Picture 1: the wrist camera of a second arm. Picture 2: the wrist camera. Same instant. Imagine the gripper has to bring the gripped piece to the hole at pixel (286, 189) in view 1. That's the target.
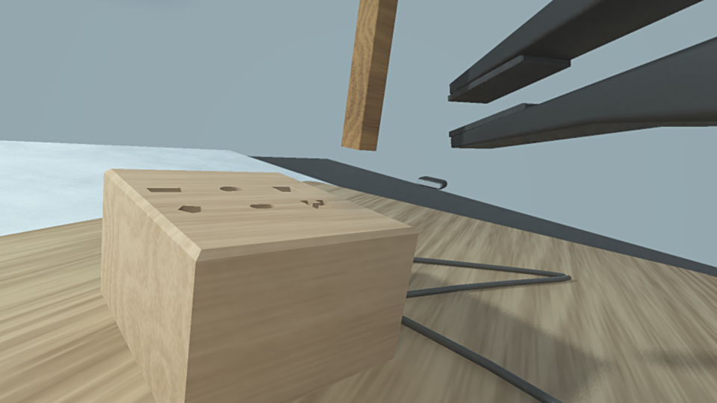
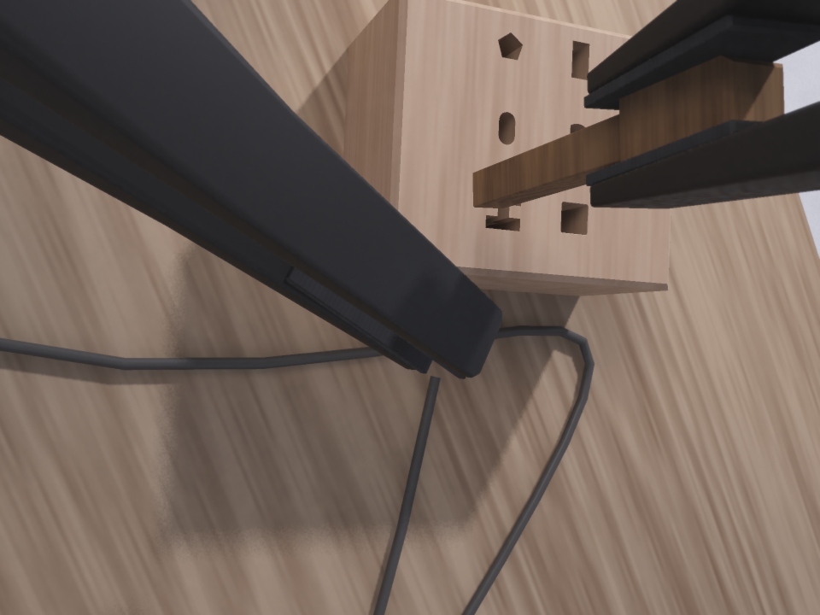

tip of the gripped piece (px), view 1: [358, 148]
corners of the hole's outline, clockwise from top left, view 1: [271, 186], [289, 186], [301, 191], [282, 191]
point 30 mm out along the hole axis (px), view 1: [296, 106]
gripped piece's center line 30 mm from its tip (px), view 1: [373, 42]
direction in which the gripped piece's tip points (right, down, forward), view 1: [-0.14, 0.97, 0.19]
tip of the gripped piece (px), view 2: [488, 190]
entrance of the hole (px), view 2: [574, 218]
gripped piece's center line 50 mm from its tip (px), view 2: [633, 141]
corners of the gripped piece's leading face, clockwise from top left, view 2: [472, 172], [503, 174], [504, 208], [473, 207]
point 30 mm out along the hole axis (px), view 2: [647, 201]
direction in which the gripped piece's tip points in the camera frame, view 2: [-0.38, 0.03, 0.92]
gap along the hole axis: 21.1 mm
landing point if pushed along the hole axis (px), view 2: [450, 204]
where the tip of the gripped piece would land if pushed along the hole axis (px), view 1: [347, 216]
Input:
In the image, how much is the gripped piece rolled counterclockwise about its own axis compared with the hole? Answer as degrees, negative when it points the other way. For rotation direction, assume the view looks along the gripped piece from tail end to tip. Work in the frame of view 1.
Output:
4
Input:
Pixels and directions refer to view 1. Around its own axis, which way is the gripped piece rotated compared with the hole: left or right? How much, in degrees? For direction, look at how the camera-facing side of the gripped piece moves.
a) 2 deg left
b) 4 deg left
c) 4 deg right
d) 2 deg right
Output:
c
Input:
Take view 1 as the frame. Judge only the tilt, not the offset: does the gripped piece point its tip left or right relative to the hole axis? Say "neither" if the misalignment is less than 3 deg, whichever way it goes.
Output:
neither
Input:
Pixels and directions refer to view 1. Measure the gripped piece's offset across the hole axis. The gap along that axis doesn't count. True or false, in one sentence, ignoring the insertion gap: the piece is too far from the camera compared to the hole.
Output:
False, it is not too far from the camera.
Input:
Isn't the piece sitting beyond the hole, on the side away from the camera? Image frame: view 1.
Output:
No
